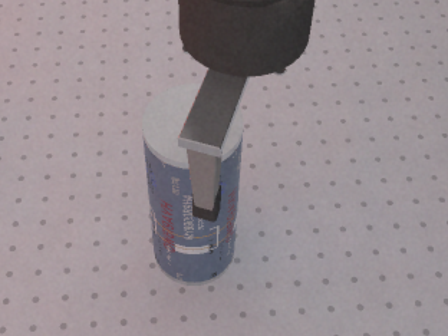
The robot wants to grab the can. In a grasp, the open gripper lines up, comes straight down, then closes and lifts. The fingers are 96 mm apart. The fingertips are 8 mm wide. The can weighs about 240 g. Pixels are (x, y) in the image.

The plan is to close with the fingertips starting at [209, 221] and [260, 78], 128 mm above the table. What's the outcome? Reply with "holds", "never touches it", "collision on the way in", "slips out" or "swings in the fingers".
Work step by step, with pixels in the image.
Way in: clear.
The fingers overlap it by 6 mm from their tips.
They meet a corner or a slope.
That's too steep for friction to hold.
Answer: slips out
